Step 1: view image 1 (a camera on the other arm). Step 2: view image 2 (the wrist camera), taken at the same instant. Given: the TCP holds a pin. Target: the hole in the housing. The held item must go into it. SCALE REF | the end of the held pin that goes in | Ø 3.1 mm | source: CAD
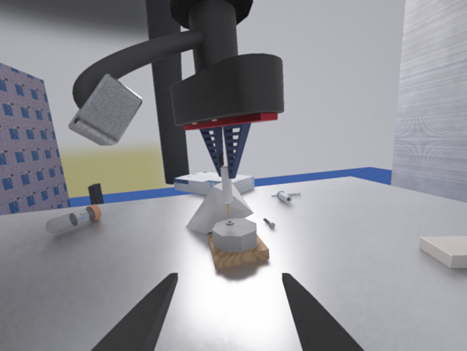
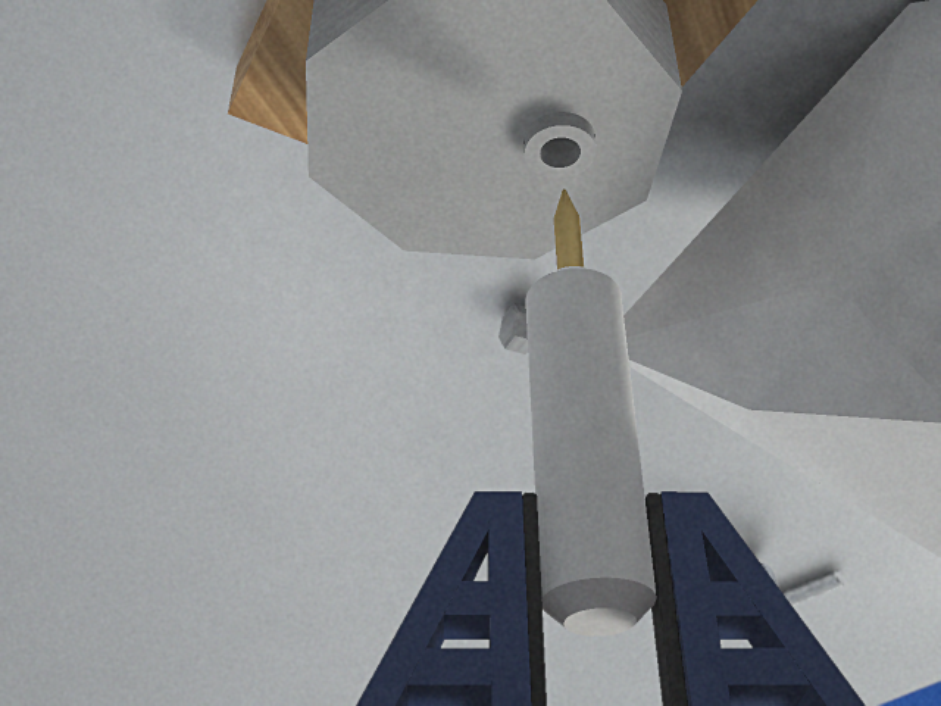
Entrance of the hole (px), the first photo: (229, 221)
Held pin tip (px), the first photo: (228, 215)
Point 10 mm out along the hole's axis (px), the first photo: (229, 213)
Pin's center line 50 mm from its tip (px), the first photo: (225, 170)
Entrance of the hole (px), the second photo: (560, 152)
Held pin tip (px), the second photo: (564, 190)
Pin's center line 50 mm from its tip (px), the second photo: (596, 574)
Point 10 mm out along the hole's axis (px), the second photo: (564, 210)
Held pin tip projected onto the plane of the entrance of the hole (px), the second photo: (561, 149)
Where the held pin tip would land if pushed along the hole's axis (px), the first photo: (229, 222)
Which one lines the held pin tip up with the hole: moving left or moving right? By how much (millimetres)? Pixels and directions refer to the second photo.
Left, 0.1 mm
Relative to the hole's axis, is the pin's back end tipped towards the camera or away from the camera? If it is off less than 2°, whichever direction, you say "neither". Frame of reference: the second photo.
neither
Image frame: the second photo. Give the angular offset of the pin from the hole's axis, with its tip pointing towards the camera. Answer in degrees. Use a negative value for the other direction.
1
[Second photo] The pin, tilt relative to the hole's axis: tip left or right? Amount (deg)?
0°
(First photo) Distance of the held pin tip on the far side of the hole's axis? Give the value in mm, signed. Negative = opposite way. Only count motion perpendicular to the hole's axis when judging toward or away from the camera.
-0.3
